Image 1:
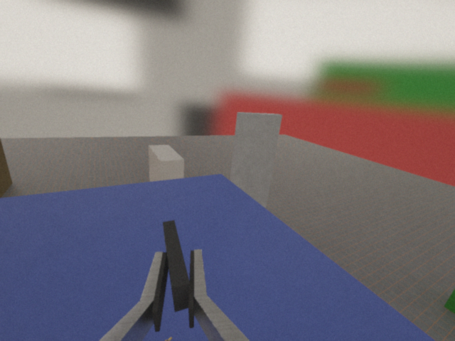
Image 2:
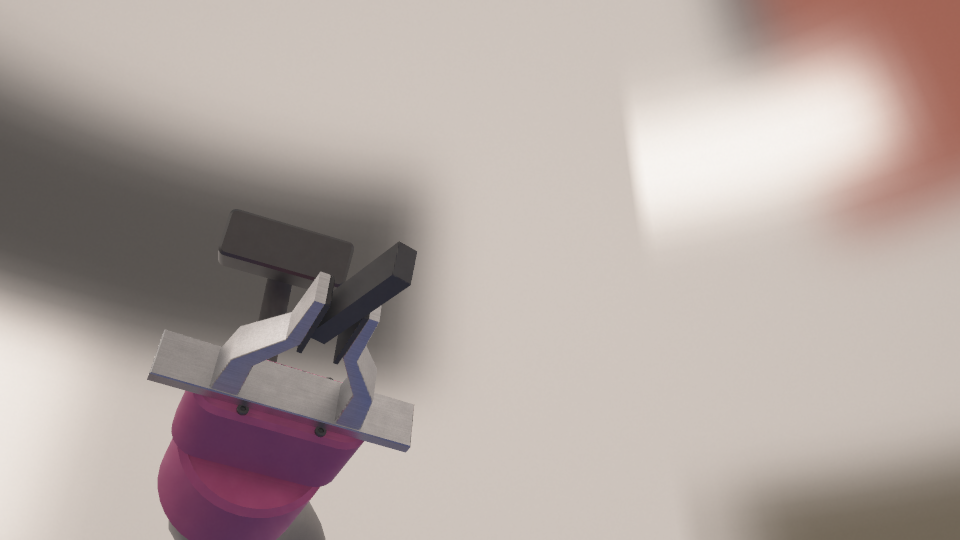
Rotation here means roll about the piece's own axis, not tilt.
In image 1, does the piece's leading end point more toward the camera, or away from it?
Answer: away
